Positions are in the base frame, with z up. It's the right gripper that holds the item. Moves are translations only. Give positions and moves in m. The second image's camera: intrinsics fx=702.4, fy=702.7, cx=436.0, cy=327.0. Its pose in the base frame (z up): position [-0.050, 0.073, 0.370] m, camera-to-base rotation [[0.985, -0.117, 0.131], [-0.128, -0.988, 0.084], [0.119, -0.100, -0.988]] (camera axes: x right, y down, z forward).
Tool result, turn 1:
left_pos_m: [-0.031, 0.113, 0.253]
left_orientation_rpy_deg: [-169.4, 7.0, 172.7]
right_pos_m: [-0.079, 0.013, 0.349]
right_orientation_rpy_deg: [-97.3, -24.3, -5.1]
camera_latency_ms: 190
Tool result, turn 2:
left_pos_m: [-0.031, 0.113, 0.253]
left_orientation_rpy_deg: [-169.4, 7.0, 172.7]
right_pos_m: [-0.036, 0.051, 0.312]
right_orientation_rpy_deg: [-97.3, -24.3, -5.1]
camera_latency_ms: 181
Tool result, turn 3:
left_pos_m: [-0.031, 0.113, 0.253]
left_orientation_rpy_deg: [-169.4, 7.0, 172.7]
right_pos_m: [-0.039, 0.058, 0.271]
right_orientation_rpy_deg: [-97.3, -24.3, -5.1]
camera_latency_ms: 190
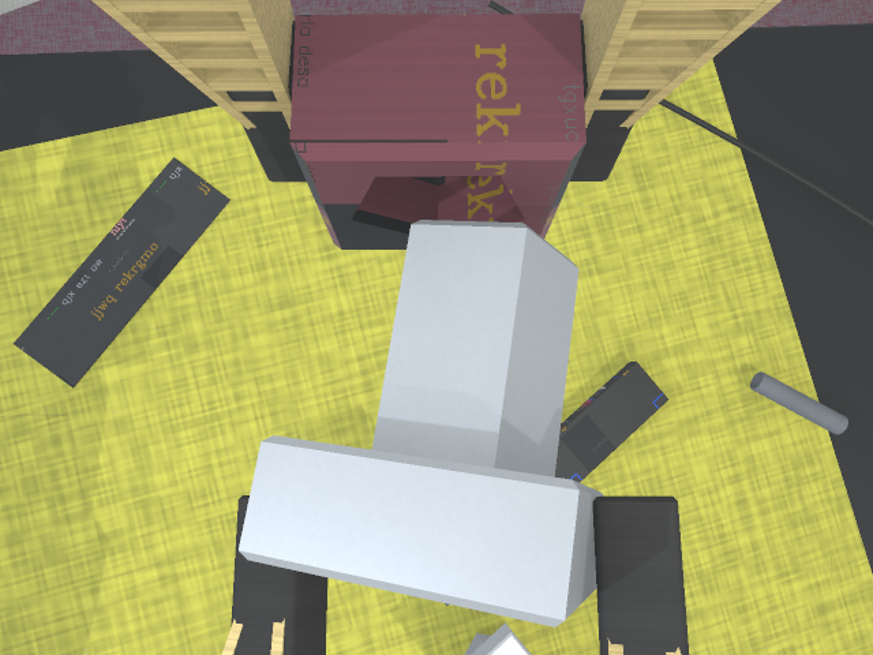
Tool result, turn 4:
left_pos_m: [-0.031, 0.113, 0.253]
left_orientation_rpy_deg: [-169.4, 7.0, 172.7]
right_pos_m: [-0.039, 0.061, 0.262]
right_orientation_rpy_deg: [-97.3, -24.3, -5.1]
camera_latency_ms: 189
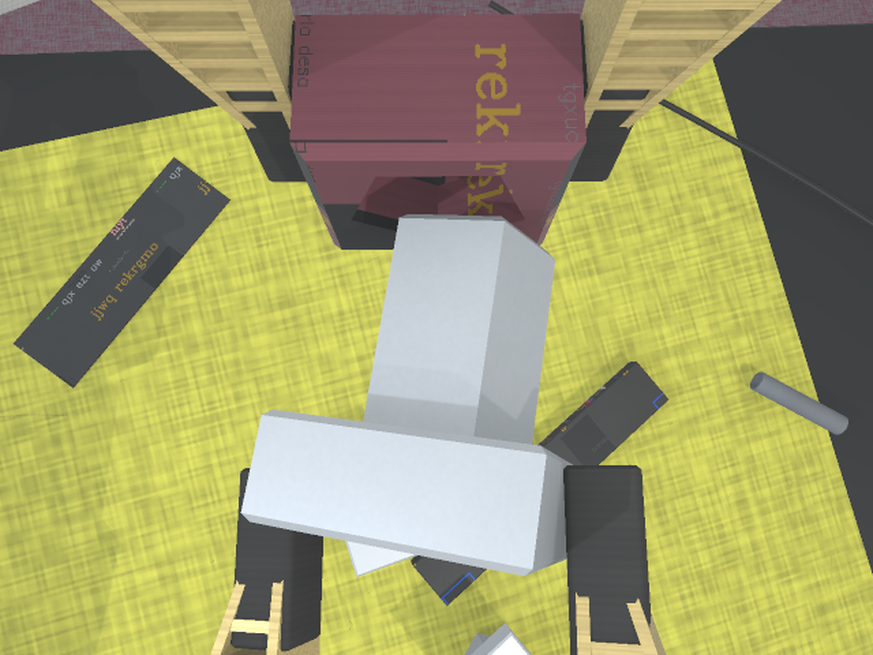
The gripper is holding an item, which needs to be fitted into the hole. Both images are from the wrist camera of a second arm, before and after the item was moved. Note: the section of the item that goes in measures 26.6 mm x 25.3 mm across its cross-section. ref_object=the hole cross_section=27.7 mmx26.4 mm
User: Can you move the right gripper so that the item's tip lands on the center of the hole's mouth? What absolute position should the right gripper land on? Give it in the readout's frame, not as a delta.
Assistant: [-0.045, 0.065, 0.269]
